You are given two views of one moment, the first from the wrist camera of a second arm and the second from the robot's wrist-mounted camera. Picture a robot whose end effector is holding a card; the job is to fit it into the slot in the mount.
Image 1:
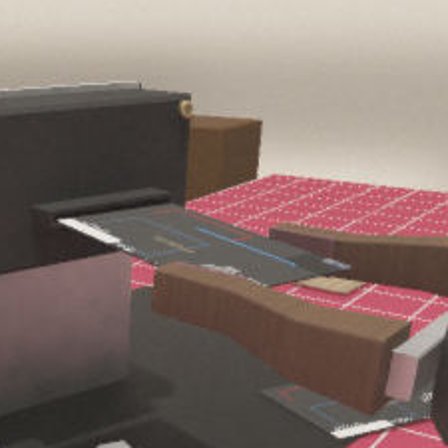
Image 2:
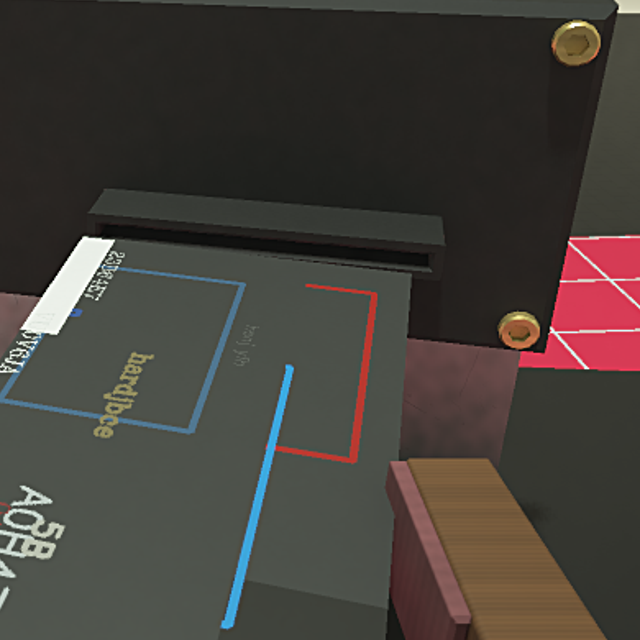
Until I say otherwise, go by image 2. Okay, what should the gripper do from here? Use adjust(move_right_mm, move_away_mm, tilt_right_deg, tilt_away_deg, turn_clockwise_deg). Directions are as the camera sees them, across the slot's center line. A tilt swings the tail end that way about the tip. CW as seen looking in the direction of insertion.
adjust(2.1, -0.5, 1, -4, 0)
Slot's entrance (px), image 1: (113, 209)
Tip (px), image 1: (116, 212)
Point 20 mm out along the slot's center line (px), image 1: (149, 219)
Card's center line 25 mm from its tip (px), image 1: (159, 229)
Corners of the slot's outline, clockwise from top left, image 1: (55, 216), (168, 197), (167, 203), (55, 222)
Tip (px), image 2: (241, 255)
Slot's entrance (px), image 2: (257, 245)
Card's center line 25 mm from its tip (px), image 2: (210, 336)
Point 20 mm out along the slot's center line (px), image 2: (241, 299)
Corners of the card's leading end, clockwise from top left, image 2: (92, 235), (402, 272), (401, 276), (92, 240)
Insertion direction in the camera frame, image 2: [0.25, -0.43, 0.86]
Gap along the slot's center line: 4.4 mm
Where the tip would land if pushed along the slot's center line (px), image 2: (244, 244)
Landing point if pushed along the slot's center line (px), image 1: (109, 210)
